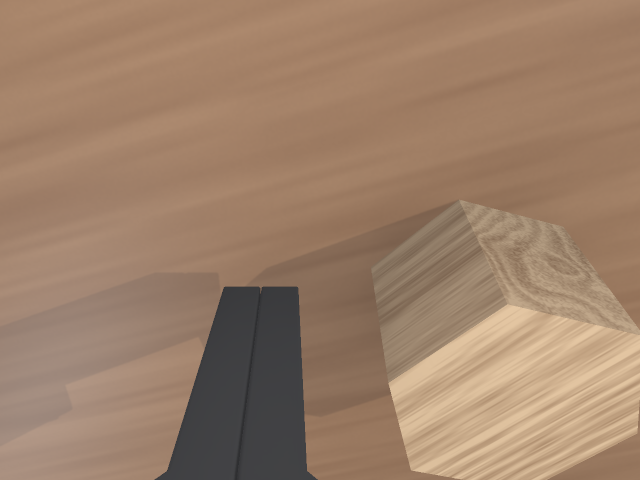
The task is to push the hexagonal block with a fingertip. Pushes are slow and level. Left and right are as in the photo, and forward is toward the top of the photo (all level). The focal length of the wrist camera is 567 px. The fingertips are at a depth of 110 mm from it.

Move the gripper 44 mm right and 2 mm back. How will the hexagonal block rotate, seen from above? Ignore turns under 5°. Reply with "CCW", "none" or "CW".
CW

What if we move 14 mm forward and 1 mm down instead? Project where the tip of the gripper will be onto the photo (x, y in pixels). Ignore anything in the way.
(259, 252)
